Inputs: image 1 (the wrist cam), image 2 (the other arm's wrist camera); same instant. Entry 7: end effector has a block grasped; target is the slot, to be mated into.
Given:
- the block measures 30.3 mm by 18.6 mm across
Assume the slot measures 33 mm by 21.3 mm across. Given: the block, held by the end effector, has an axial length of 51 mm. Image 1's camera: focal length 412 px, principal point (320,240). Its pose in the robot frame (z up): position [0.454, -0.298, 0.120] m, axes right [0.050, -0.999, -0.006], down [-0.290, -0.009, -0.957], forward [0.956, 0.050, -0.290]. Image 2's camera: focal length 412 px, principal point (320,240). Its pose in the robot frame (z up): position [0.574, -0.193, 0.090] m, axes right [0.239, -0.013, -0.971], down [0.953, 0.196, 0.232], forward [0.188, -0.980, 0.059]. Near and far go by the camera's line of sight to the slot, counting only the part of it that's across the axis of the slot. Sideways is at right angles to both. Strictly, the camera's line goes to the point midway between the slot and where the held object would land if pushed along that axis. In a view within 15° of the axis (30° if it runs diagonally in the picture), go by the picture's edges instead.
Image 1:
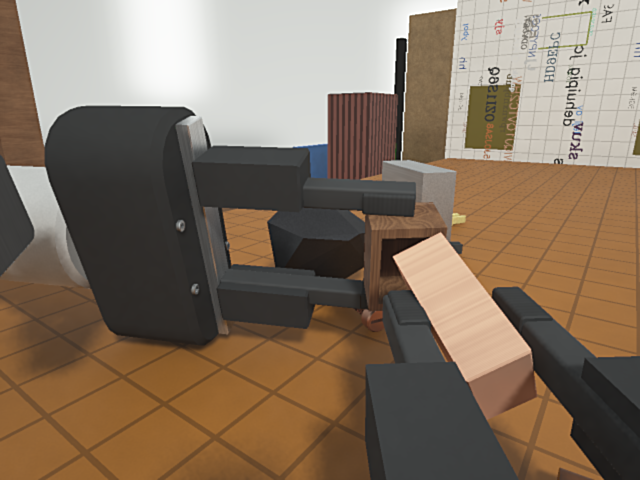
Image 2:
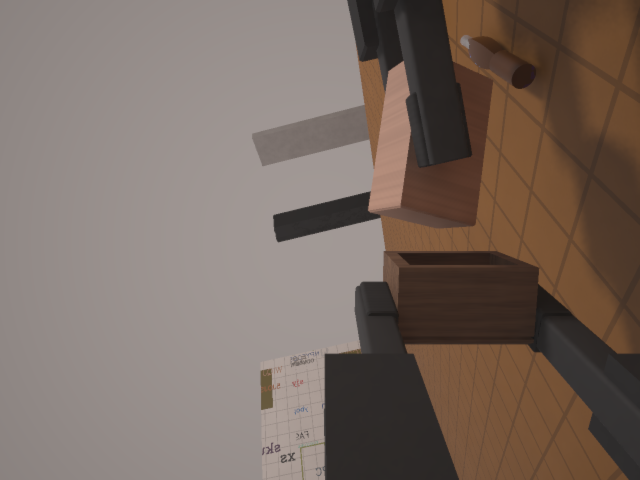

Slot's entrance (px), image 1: (405,272)
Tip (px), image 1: (426,269)
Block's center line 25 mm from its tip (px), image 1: (458,319)
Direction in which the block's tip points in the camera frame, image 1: [-0.24, -0.62, 0.75]
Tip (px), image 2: (420,219)
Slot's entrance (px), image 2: (453,258)
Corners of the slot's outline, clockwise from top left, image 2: (396,252), (489,252), (518,264), (409,264)
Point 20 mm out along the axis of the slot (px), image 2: (455,197)
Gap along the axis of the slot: 13 mm
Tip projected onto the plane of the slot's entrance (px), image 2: (419,256)
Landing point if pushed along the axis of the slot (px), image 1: (418,251)
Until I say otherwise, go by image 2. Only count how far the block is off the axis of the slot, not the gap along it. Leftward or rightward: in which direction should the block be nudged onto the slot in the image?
Rightward
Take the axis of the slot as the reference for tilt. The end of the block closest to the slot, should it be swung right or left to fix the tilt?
It should be swung right.
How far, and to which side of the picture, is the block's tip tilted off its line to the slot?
5° to the left
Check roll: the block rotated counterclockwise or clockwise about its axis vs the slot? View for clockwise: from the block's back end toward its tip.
Counterclockwise
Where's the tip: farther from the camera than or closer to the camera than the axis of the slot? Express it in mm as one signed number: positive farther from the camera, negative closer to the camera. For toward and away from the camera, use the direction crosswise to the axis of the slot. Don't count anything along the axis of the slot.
2
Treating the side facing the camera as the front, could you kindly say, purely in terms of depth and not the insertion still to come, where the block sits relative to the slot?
Behind it
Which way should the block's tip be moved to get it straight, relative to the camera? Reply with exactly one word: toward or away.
away
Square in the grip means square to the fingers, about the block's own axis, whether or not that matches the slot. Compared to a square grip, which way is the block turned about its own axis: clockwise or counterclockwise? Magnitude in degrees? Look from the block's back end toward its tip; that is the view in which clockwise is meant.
23° counterclockwise
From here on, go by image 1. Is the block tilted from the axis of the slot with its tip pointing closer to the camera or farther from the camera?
Closer
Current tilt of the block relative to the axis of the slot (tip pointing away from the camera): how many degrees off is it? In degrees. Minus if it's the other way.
-13
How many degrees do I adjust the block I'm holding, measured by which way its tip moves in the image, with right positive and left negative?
9°
